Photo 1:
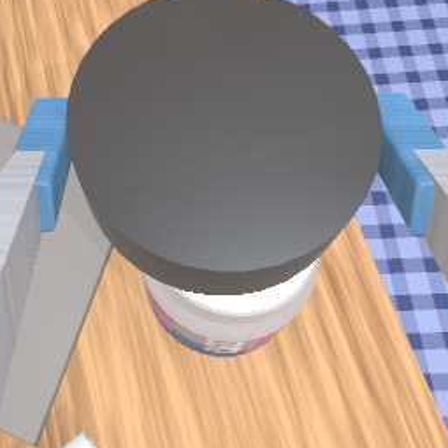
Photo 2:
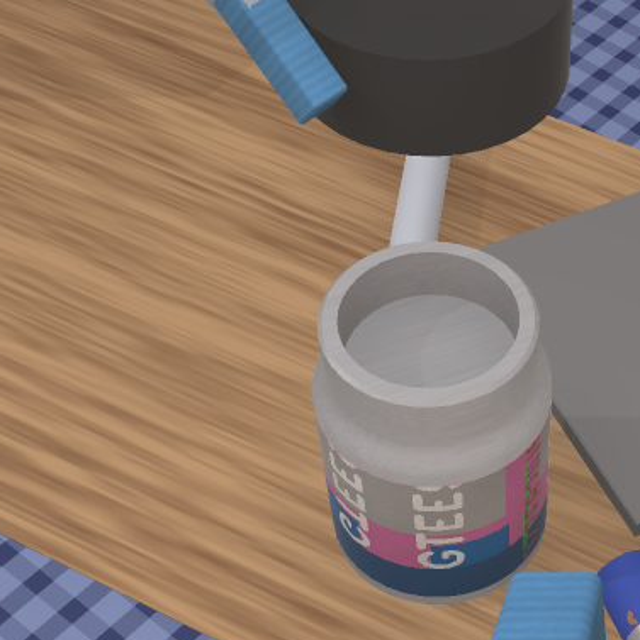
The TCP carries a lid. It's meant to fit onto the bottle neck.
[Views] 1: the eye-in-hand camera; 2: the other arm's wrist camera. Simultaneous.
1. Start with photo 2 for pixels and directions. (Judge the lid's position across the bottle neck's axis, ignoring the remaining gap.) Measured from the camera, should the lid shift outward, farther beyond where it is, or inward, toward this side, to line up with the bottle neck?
Inward

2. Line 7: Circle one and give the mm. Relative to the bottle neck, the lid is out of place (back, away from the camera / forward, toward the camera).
Back, away from the camera, 9.2 mm

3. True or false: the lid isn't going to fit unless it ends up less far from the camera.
True

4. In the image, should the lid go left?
Yes
